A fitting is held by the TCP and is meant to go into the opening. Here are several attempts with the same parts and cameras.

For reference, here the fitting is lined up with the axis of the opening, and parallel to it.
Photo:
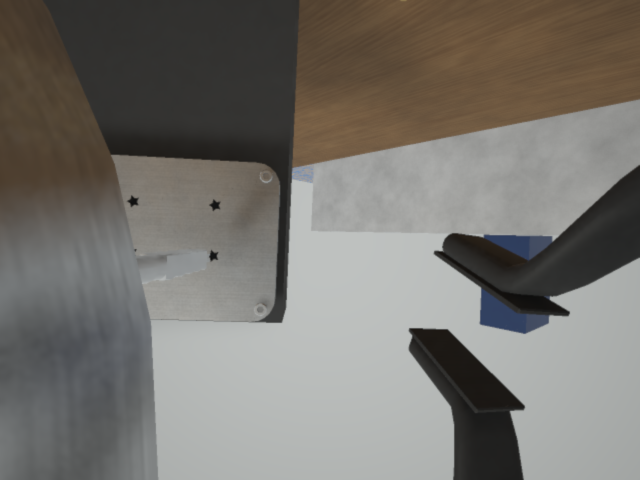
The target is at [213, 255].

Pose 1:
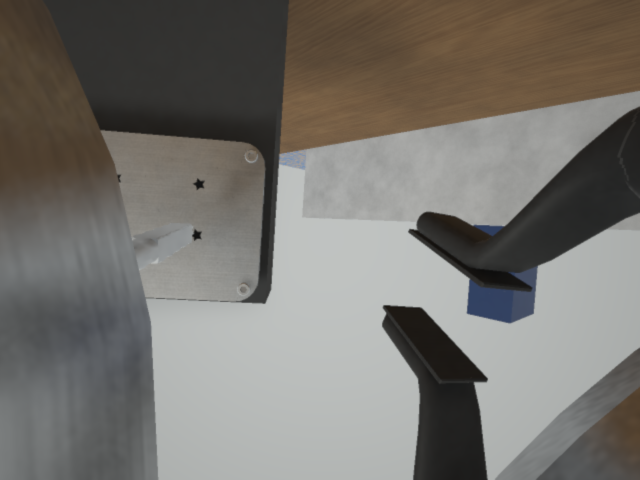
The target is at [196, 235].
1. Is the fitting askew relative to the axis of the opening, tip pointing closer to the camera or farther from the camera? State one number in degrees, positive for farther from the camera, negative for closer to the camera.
3
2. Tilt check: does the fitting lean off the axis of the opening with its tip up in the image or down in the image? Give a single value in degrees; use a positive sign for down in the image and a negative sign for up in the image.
-6
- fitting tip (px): [188, 229]
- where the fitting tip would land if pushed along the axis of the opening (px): [197, 229]
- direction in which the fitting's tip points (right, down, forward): [-0.14, -0.14, 0.98]

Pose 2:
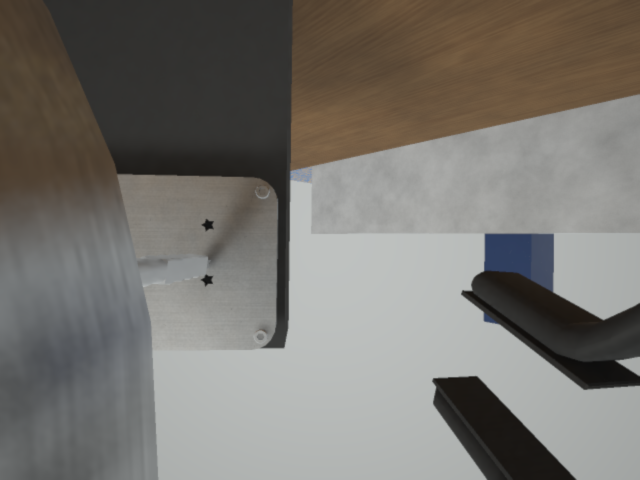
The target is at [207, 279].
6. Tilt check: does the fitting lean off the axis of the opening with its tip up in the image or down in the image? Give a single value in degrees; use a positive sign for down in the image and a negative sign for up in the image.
2
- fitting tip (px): [205, 263]
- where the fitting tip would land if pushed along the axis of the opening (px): [205, 263]
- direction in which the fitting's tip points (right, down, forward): [-0.06, 0.03, 1.00]

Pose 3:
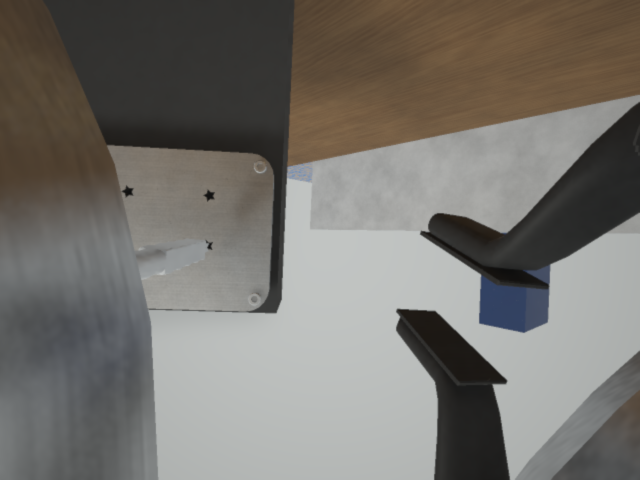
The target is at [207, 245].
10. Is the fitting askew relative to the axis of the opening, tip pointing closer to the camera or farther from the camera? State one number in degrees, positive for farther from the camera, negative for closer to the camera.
0
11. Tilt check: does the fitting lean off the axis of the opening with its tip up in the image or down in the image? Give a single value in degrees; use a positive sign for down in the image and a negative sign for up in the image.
-3
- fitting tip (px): [203, 246]
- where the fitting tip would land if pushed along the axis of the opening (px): [212, 246]
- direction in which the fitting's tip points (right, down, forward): [-0.07, -0.06, 1.00]

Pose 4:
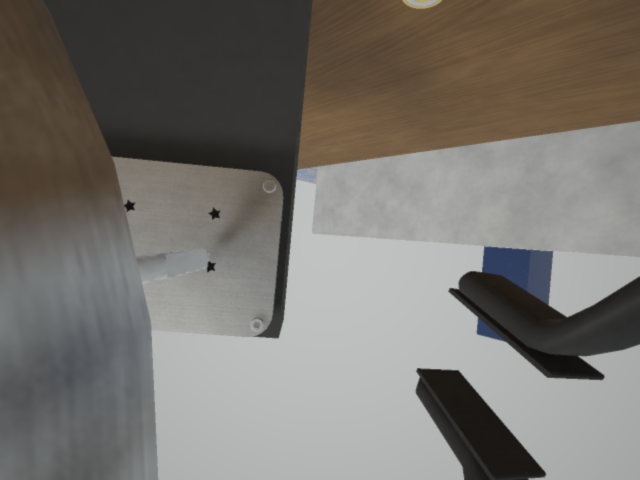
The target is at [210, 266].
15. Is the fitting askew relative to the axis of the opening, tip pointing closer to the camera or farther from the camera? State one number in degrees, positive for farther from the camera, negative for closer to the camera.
0
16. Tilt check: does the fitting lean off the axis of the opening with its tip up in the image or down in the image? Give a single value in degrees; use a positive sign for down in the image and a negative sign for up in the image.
0
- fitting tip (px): [204, 257]
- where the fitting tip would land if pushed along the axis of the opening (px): [208, 256]
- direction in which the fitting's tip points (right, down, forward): [-0.06, 0.00, 1.00]

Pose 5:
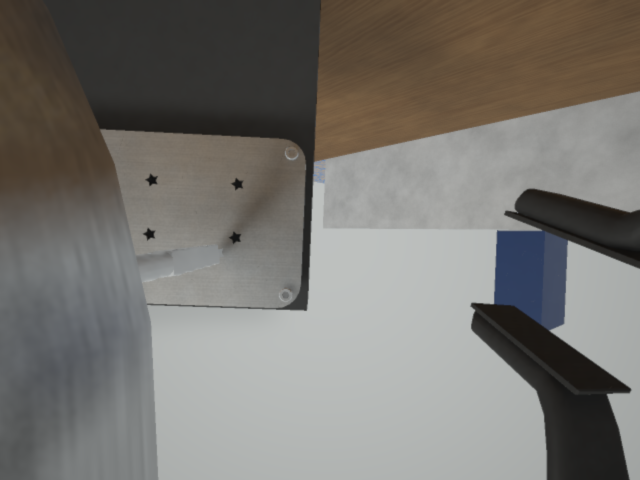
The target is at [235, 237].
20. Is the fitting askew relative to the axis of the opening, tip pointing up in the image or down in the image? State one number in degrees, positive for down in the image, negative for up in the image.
-1
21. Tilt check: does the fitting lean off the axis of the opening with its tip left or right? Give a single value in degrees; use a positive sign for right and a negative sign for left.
3
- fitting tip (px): [218, 253]
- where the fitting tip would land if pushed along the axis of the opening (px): [220, 252]
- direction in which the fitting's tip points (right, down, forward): [0.02, -0.02, 1.00]

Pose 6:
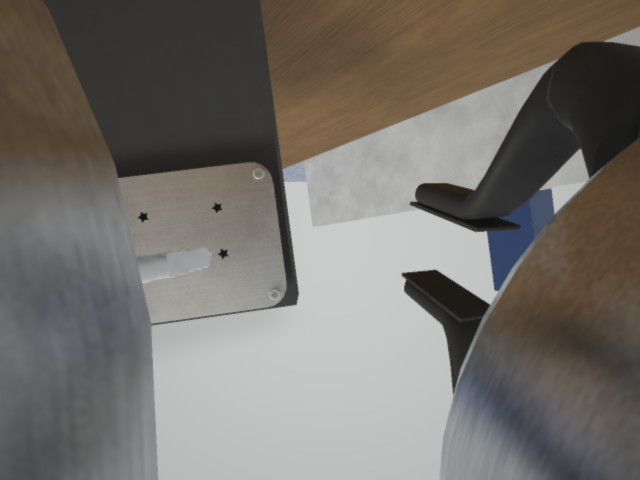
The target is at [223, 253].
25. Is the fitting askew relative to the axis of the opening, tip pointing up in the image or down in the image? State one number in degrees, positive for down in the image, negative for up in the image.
0
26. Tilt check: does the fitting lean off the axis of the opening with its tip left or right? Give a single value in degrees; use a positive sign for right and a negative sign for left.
0
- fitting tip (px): [207, 256]
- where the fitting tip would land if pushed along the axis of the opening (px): [223, 253]
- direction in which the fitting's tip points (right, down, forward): [-0.04, 0.00, 1.00]

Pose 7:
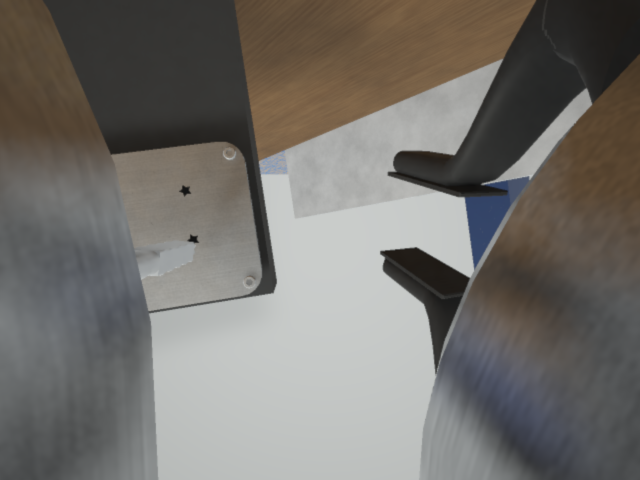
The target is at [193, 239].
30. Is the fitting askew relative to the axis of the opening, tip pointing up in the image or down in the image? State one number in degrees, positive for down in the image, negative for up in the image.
-1
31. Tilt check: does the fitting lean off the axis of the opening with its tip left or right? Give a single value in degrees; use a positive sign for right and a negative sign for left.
-2
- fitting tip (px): [190, 248]
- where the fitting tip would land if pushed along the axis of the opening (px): [201, 246]
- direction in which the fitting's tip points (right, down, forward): [-0.14, -0.05, 0.99]
